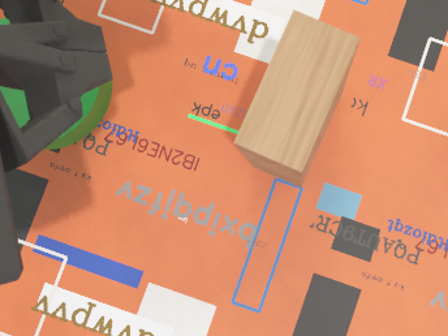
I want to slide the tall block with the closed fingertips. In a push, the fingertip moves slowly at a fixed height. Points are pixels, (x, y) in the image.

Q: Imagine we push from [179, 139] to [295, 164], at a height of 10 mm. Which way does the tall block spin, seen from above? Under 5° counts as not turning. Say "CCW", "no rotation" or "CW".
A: CCW
